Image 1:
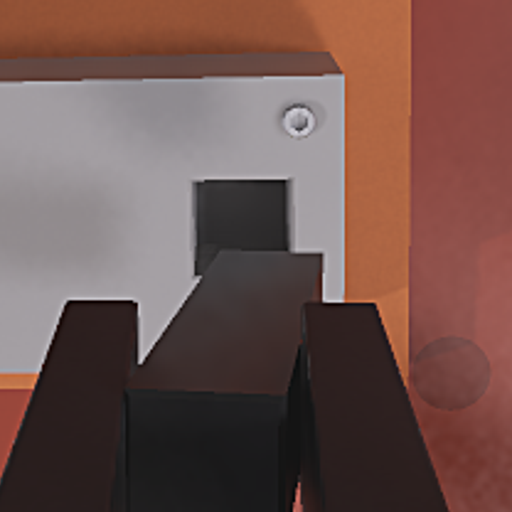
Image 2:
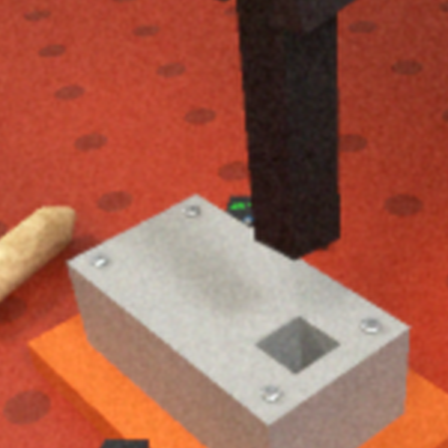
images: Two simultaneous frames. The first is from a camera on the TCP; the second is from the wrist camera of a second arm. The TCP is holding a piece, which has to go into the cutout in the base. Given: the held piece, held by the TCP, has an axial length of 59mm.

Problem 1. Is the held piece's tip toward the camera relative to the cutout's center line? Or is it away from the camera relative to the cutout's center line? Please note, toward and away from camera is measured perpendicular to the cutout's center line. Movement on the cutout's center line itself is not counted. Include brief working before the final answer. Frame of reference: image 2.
Image 2: tip at (296, 241), cutout at (297, 342)
Image 1: tip at (271, 300), cutout at (242, 228)
Let g be the gap along the axis, d the offset away from image 2's camera, and s the offset to the right in image 2
s ≈ 0.8 mm
In image 2 it looks 17.9 mm out along the axis: 0.74 g + 0.68 d = 17.9
In image 1 it looks 7.8 mm out along the axis: 0.23 g - 0.66 d - 0.72 s = 7.8
Solving: g = 27.2 mm, d = -3.2 mm
Answer: toward
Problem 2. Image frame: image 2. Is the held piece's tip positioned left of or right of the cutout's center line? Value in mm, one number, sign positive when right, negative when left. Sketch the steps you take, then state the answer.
Tip at (296, 241), cutout at (297, 342)
Gap along the axis ≈ 27.1 mm
Pushed straight in, it lands at (302, 353)
Its miss has a component of 4.1 px right
Scale that way ≈ 5.04 px/mm
Offset = 4.1 / 5.04 = 0.8 mm
Answer: 0.8
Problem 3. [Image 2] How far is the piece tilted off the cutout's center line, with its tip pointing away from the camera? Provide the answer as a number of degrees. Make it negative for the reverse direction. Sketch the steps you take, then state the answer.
If it were straight, the piece would be seen about 54° from end-on
It's seen about 62° from end-on
Its tail end leans 62 - 54 = 8° away from the camera, so its tip points toward the camera
Answer: -8
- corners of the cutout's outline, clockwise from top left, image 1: (191, 181), (291, 179), (292, 275), (193, 276)
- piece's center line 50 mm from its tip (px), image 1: (219, 433)
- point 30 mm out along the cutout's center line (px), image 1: (245, 295)
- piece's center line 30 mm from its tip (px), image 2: (289, 73)
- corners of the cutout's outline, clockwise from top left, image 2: (254, 342), (299, 314), (341, 342), (295, 373)
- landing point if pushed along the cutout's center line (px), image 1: (265, 239)
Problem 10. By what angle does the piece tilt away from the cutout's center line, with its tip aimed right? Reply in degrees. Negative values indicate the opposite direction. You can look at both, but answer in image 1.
6
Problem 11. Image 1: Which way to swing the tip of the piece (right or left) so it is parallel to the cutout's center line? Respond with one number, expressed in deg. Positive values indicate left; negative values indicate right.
6
